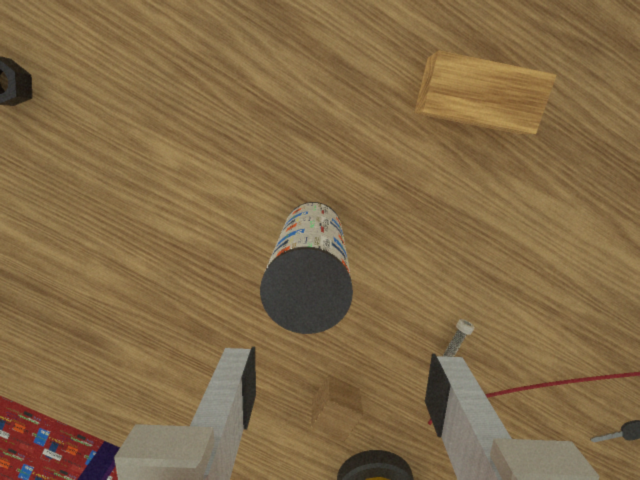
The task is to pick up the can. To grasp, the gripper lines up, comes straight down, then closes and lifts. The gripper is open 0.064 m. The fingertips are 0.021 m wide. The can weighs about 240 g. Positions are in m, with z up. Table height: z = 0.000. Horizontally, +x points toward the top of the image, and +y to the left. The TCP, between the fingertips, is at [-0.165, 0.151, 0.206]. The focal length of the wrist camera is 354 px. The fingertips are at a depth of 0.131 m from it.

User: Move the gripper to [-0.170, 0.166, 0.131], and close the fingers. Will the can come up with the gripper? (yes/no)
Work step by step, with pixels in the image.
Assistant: Open fingertips: [254, 292] and [364, 296]
Their height above the table: 0.131 m
Way in: clear.
The fingers overlap it by 0.003 m from their tips.
Width at the pads: 0.052 m
Once gripped, the pads press on it head-on.
Weight: about 240 g
Center of mass: [310, 253], 0.002 m horizontally from the middle of where it's gripped
The pads can hold that.
Answer: yes

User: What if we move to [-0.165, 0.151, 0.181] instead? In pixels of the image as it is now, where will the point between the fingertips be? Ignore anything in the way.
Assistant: [339, 336]

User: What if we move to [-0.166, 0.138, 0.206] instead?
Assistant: [378, 375]

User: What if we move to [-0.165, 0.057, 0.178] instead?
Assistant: [550, 334]

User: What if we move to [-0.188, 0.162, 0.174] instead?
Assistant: [316, 369]
